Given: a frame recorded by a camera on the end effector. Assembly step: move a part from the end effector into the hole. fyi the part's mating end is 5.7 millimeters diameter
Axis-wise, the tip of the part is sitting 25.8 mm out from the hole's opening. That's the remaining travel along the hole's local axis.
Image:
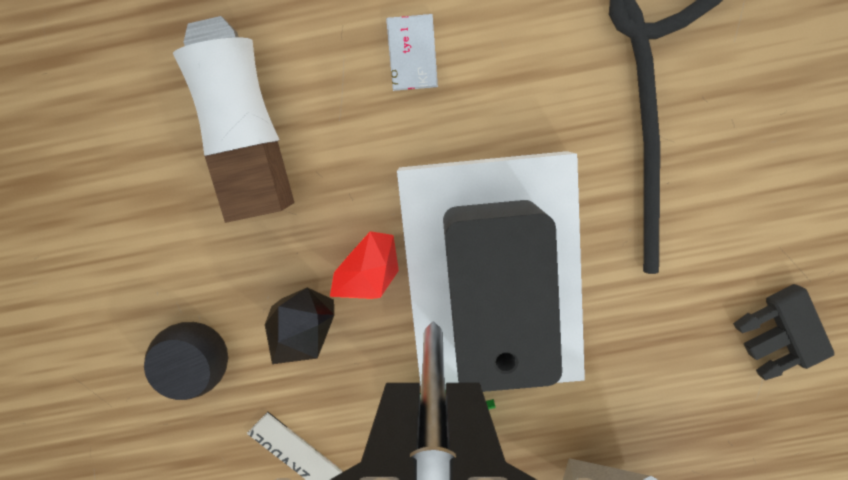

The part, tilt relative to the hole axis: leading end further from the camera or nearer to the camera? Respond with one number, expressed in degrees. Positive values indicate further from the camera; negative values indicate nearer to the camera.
0
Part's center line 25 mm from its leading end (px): [433, 358]
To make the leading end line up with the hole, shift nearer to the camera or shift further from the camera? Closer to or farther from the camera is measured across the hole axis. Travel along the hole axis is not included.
Further
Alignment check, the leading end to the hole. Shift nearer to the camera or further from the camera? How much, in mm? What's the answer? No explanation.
Further, 31.3 mm
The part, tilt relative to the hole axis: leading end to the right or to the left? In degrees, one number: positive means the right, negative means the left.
0
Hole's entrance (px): [506, 362]
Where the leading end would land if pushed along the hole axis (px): [433, 294]
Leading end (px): [433, 322]
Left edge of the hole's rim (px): [496, 364]
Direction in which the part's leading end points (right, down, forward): [0.00, -0.22, 0.98]
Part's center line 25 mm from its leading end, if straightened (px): [433, 359]
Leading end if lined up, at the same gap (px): [517, 400]
